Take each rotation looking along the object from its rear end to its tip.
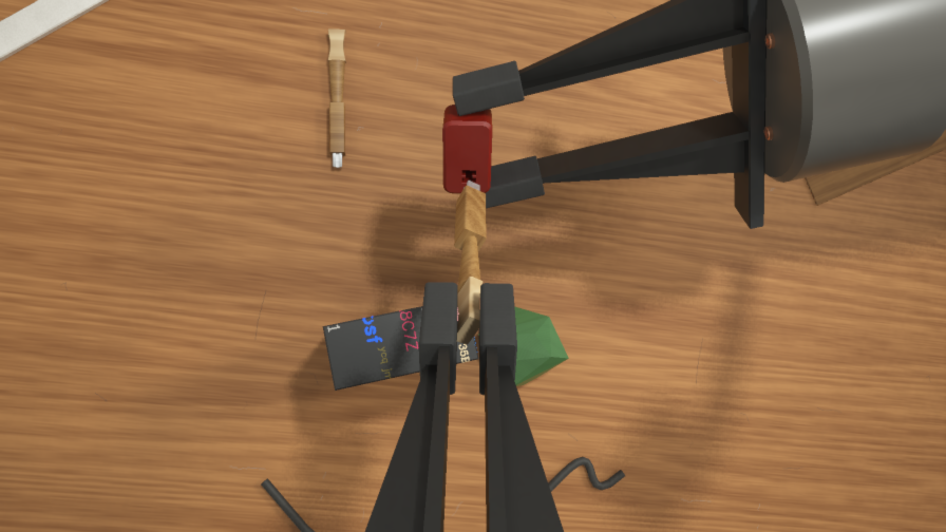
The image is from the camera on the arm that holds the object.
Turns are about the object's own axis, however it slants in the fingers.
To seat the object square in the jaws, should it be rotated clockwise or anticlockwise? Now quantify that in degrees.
27 degrees anticlockwise
